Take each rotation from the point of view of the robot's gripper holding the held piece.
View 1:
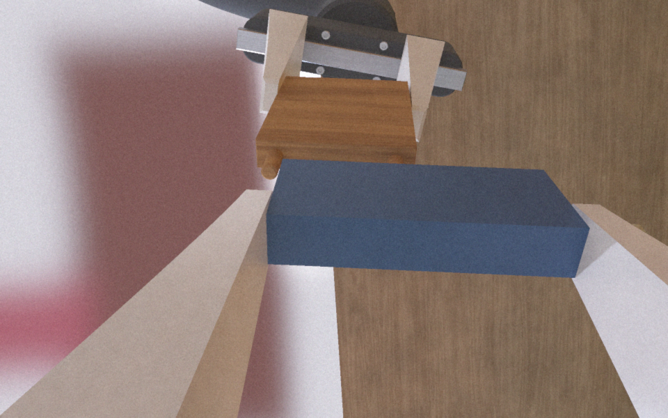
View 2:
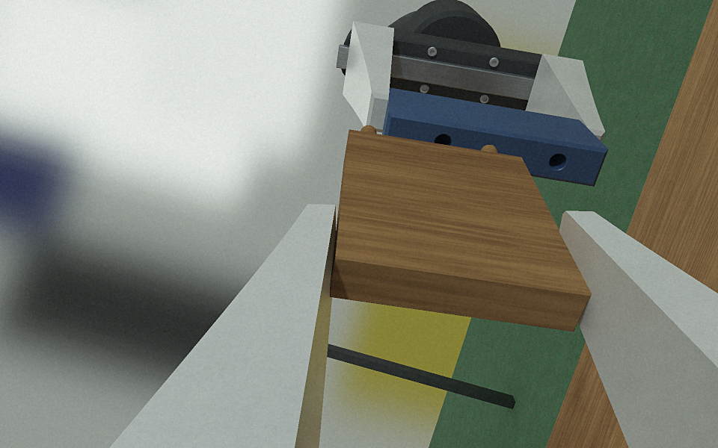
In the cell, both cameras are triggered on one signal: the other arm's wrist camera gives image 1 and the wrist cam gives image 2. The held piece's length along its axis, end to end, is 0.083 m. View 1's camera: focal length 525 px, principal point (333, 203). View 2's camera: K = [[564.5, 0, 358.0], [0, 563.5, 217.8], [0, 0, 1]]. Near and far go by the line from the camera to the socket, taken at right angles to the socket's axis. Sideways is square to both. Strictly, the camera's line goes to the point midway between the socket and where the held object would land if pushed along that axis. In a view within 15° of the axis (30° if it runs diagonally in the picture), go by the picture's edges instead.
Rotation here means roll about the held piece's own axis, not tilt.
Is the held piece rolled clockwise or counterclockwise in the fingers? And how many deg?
8° clockwise
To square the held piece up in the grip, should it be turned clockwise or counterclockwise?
counterclockwise
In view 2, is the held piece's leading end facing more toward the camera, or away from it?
away
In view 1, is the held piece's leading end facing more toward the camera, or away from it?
toward
